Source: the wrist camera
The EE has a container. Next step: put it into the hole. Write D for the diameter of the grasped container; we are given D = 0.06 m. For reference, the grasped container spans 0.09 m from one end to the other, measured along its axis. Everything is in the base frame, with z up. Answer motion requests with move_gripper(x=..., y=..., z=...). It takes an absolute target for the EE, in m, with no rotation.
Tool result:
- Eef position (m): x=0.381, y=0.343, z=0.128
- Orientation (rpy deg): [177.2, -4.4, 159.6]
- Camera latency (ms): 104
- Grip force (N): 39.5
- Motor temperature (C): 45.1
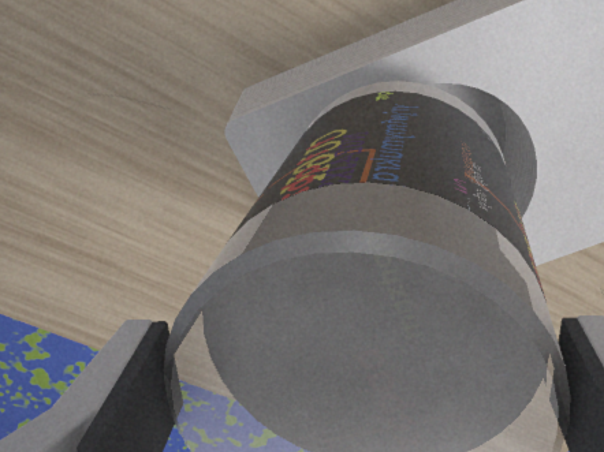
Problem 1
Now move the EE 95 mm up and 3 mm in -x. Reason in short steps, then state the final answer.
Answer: Now at x=0.381, y=0.343, z=0.128
Move by x=-0.003, y=0.000, z=0.095
x: 0.381 - 0.003 = 0.378
y: 0.343 + 0.000 = 0.343
z: 0.128 + 0.095 = 0.223
Answer: move_gripper(x=0.378, y=0.343, z=0.223)

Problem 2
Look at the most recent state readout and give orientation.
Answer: [177.2, -4.4, 159.6]
